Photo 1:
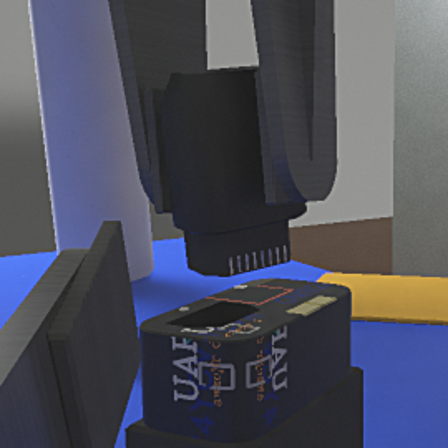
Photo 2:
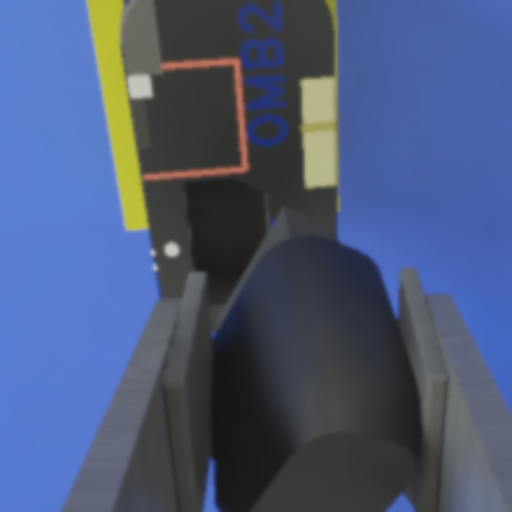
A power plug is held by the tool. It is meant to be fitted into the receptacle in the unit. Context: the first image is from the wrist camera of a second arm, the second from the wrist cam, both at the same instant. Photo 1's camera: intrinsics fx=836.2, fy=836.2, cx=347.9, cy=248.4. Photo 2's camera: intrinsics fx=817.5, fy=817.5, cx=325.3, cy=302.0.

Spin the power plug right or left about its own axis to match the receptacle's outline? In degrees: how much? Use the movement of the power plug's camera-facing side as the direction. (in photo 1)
30° right
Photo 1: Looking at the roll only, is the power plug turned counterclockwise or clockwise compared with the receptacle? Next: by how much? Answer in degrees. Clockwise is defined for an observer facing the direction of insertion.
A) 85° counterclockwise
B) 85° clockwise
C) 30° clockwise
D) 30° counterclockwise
C
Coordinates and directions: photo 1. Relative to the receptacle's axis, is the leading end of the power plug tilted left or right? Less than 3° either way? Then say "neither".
Right
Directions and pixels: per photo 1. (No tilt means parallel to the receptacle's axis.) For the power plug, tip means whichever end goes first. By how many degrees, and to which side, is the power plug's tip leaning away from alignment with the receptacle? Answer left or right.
4 degrees, right
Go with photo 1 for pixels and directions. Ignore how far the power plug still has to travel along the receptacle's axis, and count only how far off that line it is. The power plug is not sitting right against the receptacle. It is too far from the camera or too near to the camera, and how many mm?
Too near to the camera, by 4 mm.
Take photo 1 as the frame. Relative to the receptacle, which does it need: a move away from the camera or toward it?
away
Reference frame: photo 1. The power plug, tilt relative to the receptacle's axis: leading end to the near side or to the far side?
Far side
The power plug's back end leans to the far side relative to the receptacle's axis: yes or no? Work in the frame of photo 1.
No
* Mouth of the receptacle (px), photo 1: [218, 314]
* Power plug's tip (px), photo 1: [245, 264]
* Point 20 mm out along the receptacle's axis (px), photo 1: [215, 225]
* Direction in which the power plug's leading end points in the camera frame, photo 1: [0.06, 0.96, 0.26]
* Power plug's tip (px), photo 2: [286, 277]
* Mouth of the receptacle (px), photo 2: [230, 243]
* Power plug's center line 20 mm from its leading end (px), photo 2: [302, 370]
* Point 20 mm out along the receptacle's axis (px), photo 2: [239, 312]
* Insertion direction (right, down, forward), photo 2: [-0.16, -0.53, 0.83]
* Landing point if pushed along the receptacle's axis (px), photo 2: [277, 239]
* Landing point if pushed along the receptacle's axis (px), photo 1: [246, 318]
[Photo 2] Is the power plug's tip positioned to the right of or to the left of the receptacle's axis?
Right
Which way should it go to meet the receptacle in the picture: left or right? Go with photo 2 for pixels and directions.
Left
